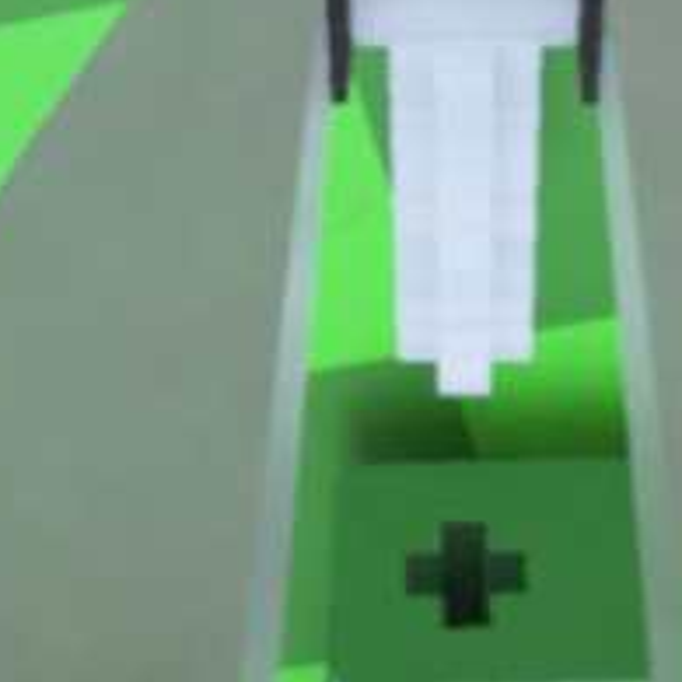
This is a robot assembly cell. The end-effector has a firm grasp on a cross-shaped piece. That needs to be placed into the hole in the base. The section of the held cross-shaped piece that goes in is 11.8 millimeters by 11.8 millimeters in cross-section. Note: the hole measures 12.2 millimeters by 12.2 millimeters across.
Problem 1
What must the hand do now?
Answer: It's lined up and straight, so push it straight in.
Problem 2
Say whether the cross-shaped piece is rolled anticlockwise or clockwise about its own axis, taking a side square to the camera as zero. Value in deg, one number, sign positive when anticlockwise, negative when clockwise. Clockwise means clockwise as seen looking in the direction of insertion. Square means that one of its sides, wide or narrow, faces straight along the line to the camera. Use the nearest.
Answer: 0.0
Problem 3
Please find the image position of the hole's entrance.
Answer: (464, 571)
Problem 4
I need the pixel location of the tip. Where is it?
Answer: (464, 340)
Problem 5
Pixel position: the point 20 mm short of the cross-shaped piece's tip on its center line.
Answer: (464, 177)
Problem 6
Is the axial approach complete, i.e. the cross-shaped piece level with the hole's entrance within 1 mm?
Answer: no
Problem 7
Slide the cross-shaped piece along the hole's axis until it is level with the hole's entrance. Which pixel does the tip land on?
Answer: (464, 571)
